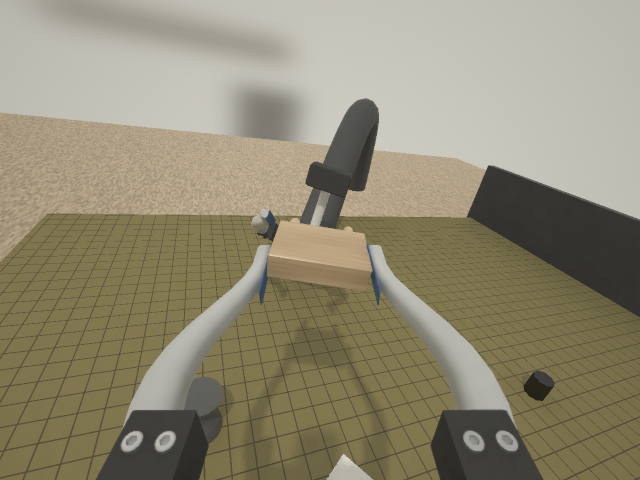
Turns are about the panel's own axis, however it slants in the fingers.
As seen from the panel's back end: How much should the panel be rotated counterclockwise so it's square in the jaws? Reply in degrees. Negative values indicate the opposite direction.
9
